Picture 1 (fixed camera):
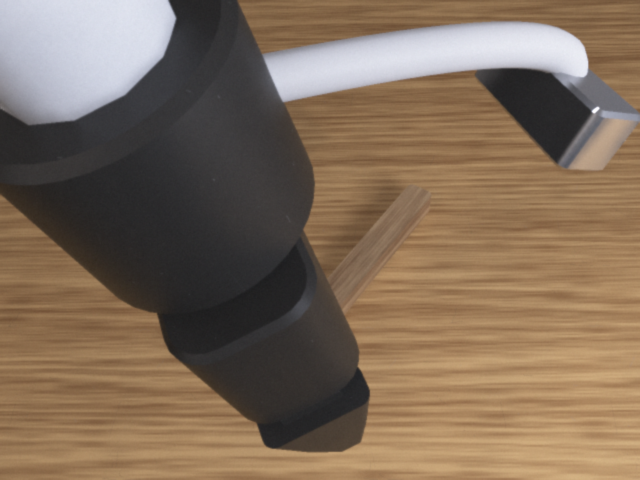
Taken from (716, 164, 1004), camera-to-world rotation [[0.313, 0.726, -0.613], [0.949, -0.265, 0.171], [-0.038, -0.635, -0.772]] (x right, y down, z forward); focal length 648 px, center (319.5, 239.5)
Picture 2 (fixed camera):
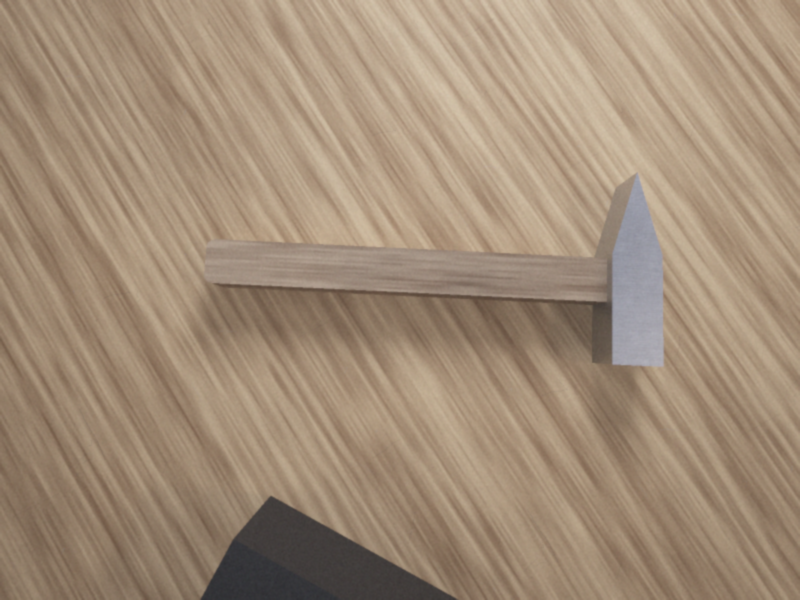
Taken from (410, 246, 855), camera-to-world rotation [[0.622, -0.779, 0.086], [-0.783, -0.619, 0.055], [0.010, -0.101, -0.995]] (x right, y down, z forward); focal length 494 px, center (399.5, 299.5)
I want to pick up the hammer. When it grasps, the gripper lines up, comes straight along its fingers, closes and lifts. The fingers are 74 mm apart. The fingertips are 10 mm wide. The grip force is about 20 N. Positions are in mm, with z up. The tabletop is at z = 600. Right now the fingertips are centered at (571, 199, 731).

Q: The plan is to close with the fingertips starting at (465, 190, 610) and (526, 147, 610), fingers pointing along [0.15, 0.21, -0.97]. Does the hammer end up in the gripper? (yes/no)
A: yes
